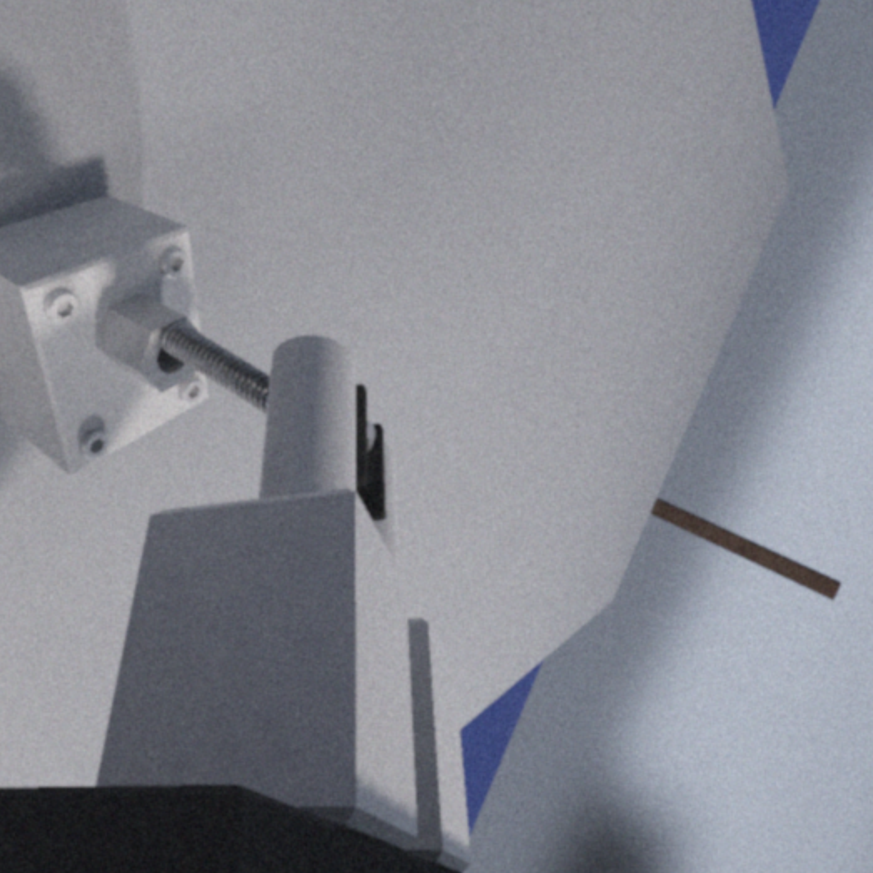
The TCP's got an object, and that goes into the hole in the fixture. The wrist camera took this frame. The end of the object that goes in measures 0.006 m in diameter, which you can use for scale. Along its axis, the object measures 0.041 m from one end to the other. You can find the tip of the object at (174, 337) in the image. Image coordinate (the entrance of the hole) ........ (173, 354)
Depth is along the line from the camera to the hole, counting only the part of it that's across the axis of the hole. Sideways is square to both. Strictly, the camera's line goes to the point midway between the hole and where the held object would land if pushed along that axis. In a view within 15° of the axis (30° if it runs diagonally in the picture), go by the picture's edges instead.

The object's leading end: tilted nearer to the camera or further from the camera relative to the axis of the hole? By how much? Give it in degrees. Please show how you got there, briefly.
Leading end at (174, 337)
20 mm back along its center line: (256, 387)
If it were straight, that would be at (250, 378)
The difference has a component of 10.4 px further from the camera
At about 3.84 px/mm, that's 10.4 / 3.84 = 2.7 mm
Its back end leans asin(2.7 / 20) = 8° that way, so its leading end points nearer to the camera
So: nearer, 8°
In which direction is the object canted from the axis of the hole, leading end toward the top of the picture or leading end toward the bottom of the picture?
up
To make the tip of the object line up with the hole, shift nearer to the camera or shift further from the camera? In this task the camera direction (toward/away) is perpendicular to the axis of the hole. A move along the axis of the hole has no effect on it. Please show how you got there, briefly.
Leading end at (174, 337), hole at (173, 354)
Gap along the axis ≈ 0.5 mm
Pushed straight in, it lands at (172, 336)
Its miss has a component of 10.4 px nearer to the camera
Scale that way ≈ 4.05 px/mm
Offset = 10.4 / 4.05 = 2.6 mm
So: further
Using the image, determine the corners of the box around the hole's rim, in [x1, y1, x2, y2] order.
[157, 335, 189, 373]
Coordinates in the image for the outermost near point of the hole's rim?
(160, 347)
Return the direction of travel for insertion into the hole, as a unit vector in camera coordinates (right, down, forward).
[-0.74, -0.34, 0.58]
